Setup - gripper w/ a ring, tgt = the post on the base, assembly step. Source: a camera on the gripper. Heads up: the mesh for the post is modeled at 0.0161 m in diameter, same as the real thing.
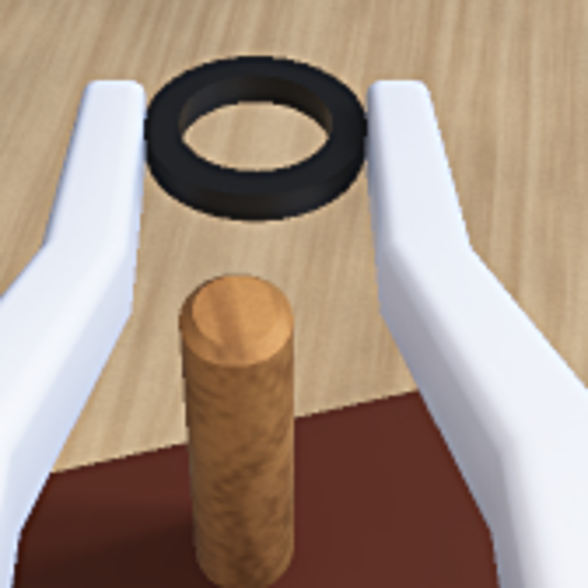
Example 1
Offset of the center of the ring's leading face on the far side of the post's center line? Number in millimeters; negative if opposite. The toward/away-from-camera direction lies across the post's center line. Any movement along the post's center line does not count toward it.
-1.7

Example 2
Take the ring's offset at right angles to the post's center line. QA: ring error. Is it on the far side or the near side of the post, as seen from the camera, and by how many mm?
Near side, 1.7 mm

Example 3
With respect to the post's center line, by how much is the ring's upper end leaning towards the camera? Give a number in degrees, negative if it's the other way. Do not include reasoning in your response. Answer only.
-6

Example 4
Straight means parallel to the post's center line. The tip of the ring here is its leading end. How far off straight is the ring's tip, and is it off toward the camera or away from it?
6°, toward the camera
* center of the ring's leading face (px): (255, 148)
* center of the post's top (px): (235, 309)
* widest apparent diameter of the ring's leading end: 220 px
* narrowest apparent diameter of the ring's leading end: 140 px
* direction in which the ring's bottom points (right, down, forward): [0.00, 0.85, 0.52]
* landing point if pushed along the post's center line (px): (259, 318)
